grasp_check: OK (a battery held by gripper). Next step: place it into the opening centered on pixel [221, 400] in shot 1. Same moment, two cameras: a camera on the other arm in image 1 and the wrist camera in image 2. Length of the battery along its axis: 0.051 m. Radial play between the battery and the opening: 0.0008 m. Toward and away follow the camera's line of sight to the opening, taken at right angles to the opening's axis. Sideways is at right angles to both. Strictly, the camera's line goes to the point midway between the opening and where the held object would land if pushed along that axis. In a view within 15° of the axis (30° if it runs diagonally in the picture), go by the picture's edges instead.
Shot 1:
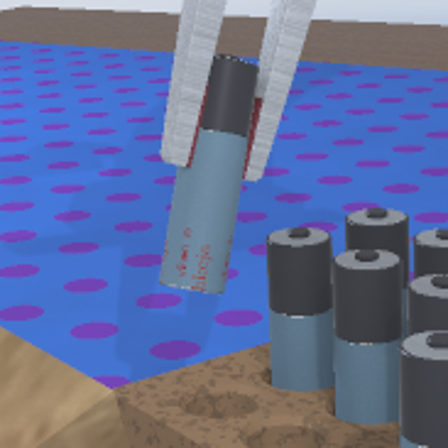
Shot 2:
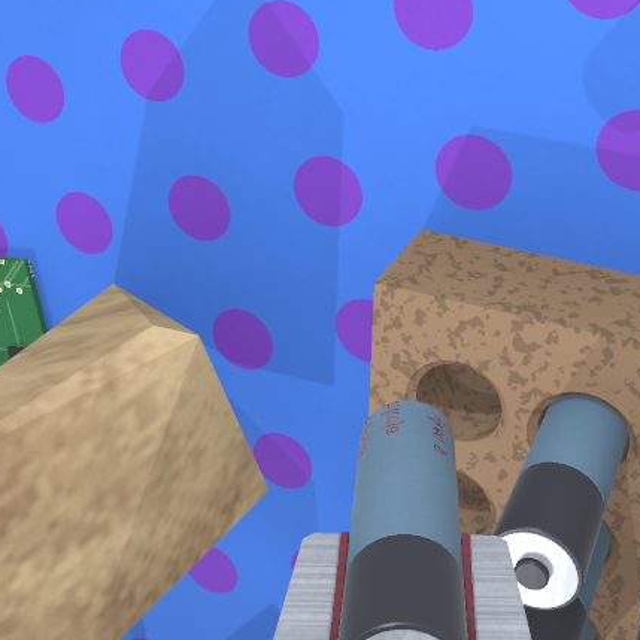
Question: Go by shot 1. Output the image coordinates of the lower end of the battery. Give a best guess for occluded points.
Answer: [191, 289]
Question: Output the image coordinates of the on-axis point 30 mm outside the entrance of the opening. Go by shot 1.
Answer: [215, 267]
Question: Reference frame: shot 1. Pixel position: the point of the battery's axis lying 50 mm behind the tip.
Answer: [227, 62]
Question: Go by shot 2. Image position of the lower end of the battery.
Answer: [407, 441]
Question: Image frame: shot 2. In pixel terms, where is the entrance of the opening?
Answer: [455, 408]
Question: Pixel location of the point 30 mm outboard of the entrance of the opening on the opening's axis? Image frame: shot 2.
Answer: [391, 516]
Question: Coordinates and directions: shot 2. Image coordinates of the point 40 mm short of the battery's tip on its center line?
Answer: [403, 618]
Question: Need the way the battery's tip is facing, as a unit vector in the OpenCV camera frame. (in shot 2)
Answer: [-0.01, -0.27, 0.96]
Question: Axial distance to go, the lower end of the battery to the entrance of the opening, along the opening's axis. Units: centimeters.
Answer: 2.3 cm
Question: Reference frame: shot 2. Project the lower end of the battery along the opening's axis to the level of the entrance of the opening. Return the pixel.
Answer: [455, 365]
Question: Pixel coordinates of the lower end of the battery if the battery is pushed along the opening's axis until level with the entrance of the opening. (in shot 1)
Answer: [196, 389]
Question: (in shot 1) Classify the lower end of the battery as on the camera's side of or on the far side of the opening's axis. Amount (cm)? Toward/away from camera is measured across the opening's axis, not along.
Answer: far side, 0.7 cm
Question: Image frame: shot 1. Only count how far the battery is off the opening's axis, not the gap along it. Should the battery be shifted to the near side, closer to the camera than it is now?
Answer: Yes
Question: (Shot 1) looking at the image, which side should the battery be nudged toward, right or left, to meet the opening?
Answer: right
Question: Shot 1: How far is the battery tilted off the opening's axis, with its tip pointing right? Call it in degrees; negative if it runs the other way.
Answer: -11.9
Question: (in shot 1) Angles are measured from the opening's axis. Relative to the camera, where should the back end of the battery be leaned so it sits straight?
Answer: Toward the camera
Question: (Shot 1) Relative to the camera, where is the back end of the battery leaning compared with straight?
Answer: Away from the camera
